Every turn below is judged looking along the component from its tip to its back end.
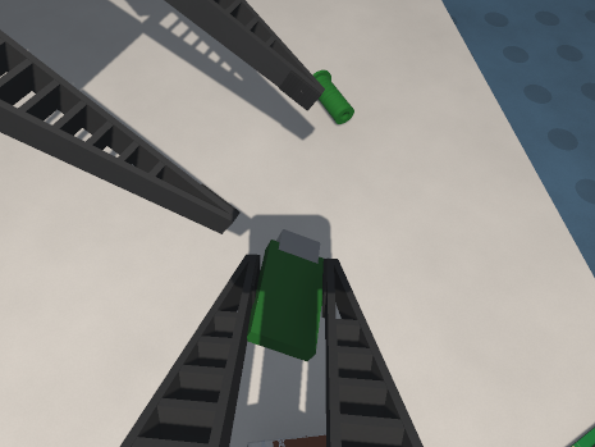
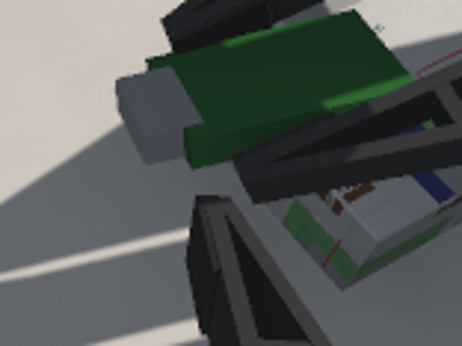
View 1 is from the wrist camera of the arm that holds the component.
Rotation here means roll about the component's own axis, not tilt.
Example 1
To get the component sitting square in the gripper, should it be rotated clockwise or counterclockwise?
Clockwise

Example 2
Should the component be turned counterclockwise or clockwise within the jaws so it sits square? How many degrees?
Clockwise, 21°

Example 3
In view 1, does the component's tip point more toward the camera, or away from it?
Away
